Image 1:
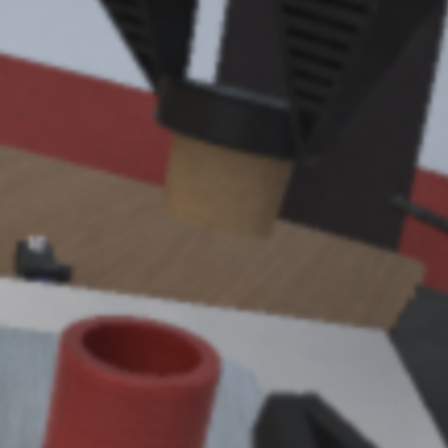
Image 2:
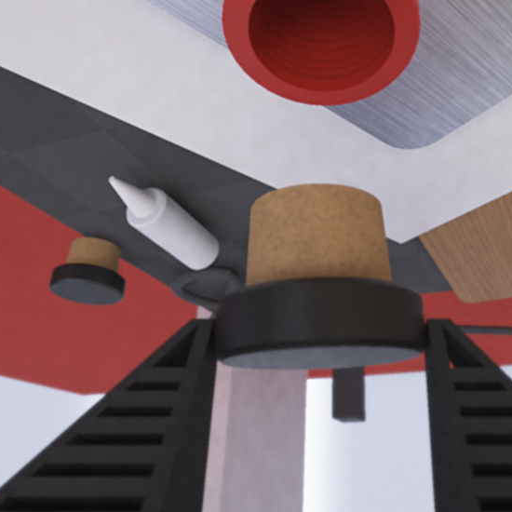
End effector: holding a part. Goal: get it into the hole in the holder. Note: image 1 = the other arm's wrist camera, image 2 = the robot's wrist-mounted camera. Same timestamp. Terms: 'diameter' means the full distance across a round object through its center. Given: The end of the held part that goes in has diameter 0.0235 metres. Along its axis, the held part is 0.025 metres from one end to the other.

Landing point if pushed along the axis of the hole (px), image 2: (319, 98)
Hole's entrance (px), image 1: (141, 348)
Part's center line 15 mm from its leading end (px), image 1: (234, 145)
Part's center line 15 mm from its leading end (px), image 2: (319, 298)
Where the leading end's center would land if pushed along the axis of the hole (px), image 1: (193, 338)
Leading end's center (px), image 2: (316, 211)
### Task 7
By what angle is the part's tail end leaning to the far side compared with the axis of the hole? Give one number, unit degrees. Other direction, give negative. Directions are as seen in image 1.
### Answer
8.1
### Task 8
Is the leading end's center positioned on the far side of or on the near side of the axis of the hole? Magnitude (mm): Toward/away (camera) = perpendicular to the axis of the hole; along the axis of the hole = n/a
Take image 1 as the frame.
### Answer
Far side, 9.7 mm
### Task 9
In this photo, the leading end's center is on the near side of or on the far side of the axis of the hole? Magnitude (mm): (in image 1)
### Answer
Far side, 9.7 mm
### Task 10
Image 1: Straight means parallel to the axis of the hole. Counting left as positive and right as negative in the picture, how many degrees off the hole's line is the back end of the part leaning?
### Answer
-3.5°
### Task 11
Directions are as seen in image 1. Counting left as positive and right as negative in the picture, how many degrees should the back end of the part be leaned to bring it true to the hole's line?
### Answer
3.5°
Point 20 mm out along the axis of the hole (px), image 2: (319, 135)
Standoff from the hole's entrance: 24.9 mm
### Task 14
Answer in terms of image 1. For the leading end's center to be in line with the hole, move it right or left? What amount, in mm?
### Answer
Left, 9.7 mm
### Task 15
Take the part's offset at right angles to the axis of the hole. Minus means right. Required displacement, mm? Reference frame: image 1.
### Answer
9.7 mm
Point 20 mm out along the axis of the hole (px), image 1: (159, 251)
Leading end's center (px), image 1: (216, 221)
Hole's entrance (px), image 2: (321, 38)
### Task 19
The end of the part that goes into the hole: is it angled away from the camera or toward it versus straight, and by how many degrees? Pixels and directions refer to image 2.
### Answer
Toward the camera, 8.3°
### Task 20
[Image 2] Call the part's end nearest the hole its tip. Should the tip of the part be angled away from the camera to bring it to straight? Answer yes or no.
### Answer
yes
